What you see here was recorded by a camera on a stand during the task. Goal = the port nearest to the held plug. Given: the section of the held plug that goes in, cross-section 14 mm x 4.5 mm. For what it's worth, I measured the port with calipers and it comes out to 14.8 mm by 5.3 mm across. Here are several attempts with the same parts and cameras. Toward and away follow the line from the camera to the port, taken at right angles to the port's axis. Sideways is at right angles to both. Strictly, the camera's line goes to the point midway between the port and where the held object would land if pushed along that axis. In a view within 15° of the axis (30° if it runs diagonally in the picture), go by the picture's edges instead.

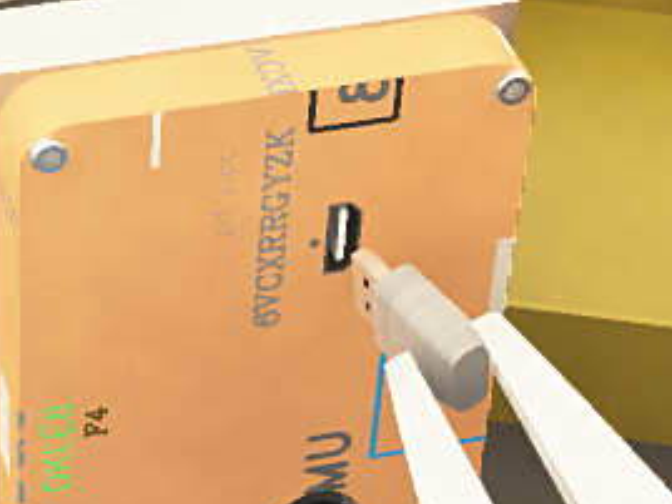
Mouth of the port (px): (343, 237)
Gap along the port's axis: 11 mm

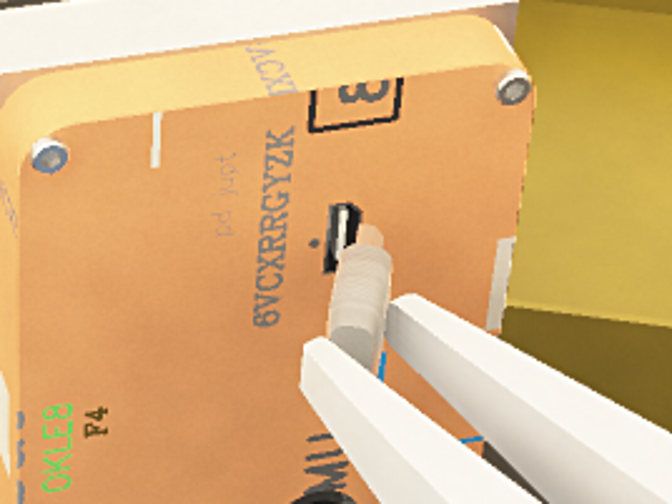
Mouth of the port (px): (343, 237)
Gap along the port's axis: 6 mm

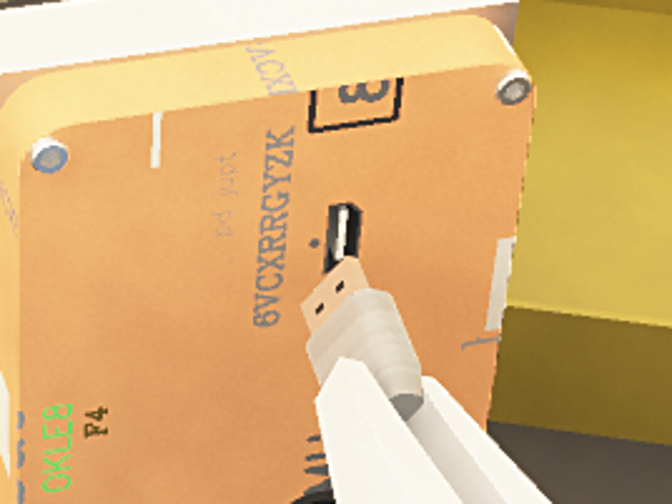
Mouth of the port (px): (343, 237)
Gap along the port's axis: 11 mm
